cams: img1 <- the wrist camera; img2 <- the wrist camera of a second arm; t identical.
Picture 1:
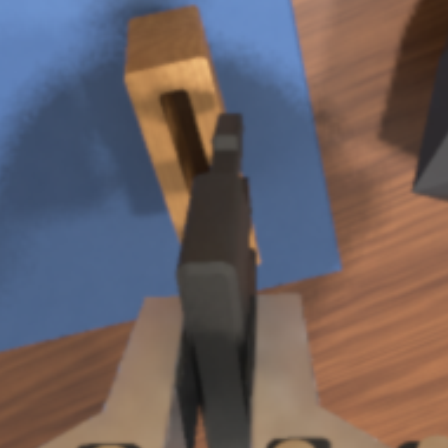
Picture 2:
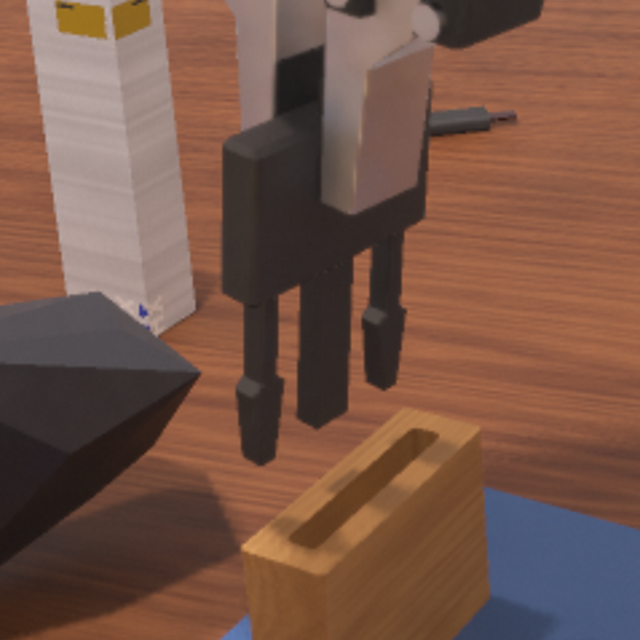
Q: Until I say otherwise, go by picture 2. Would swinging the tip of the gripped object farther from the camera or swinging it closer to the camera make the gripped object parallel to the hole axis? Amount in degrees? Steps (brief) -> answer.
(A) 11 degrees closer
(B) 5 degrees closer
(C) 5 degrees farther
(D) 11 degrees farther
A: If it were straight, the gripped object would be seen about 61° from end-on
It's seen about 56° from end-on
Its back end leans 61 - 56 = 5° closer to the camera, so its tip points farther from the camera
Final answer: B

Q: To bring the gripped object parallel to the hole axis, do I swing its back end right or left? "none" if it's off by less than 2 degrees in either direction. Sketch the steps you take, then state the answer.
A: Tip at (322, 417)
30 mm back along its center line: (328, 238)
If it were straight, that would be at (305, 232)
The difference has a component of 21.9 px right
At about 7.01 px/mm, that's 21.9 / 7.01 = 3.1 mm
Its back end leans asin(3.1 / 30) = 6° that way, so its tip points left
Final answer: left

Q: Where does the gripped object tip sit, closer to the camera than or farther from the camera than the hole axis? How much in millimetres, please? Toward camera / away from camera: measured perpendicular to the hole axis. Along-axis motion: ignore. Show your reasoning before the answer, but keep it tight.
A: Picture 2: tip at (322, 417), hole at (367, 484)
Picture 1: tip at (238, 193), hole at (198, 178)
Let g be the gap along the axis, d the offset away from picture 2's camera, and s the offset to the right in picture 2
s ≈ -5.8 mm
In picture 2 it looks 10.2 mm out along the axis: 0.85 g + 0.52 d + 0.01 s = 10.2
In picture 1 it looks 6.8 mm across the axis (right is positive): 0.73 d - 0.69 s = 6.8
Solving: g = 9.7 mm, d = 3.8 mm
Final answer: 3.8 mm farther

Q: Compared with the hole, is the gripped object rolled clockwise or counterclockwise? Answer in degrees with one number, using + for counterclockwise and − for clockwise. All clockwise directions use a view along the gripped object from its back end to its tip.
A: -8
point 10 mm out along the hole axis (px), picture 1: (201, 204)
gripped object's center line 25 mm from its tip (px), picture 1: (231, 272)
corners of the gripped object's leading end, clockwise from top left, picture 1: (217, 113), (242, 112), (257, 262), (235, 263)
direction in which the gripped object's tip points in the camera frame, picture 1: [-0.05, -0.65, 0.76]
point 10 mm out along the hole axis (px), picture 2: (362, 425)
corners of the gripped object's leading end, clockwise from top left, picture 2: (240, 455), (377, 372), (398, 382), (261, 467)
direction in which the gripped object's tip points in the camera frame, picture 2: [-0.04, 0.93, 0.38]
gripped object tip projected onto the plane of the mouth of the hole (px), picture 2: (327, 474)
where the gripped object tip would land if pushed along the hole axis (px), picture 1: (234, 168)
